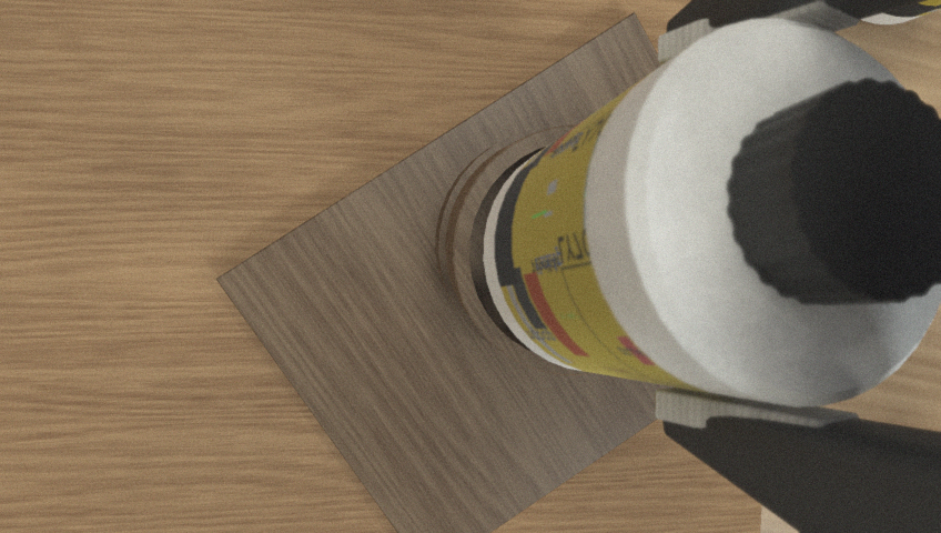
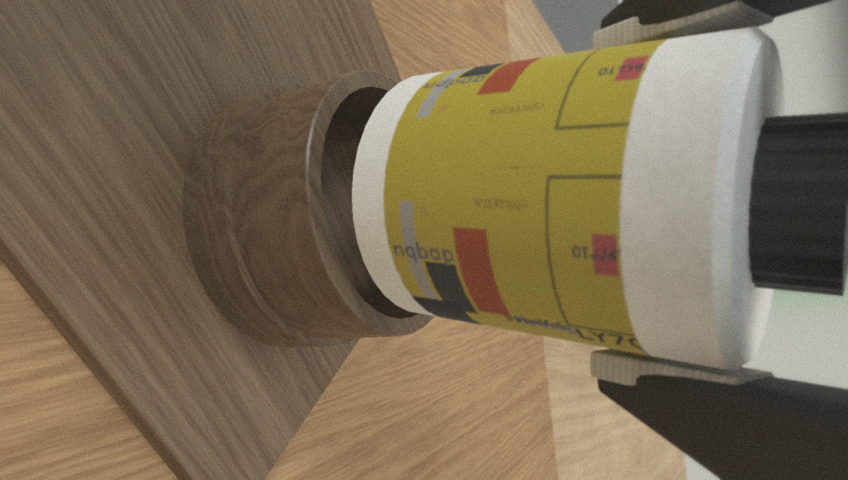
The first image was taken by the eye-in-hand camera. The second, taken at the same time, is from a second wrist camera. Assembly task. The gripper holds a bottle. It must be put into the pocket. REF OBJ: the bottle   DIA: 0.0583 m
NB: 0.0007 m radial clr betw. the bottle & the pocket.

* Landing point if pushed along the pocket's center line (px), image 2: (396, 201)
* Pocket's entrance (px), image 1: (578, 252)
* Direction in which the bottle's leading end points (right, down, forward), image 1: [-0.26, 0.09, 0.96]
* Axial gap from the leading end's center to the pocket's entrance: 9.9 mm

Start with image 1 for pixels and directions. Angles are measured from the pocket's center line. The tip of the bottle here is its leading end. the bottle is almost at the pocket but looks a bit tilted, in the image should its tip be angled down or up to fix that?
its tip should be angled up.

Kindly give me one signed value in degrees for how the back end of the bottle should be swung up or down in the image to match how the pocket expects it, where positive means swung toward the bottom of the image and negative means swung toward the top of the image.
+12°
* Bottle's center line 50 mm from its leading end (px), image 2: (632, 200)
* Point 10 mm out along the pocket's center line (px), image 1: (589, 255)

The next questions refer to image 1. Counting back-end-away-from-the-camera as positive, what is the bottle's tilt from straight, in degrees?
5 degrees

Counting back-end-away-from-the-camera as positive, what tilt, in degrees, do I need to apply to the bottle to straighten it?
-5 degrees
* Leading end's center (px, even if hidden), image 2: (429, 195)
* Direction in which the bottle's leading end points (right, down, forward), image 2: [-0.79, -0.06, 0.62]
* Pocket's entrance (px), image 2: (397, 202)
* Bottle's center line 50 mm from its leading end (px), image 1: (714, 227)
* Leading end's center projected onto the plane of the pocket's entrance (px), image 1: (578, 252)
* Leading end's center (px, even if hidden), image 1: (590, 255)
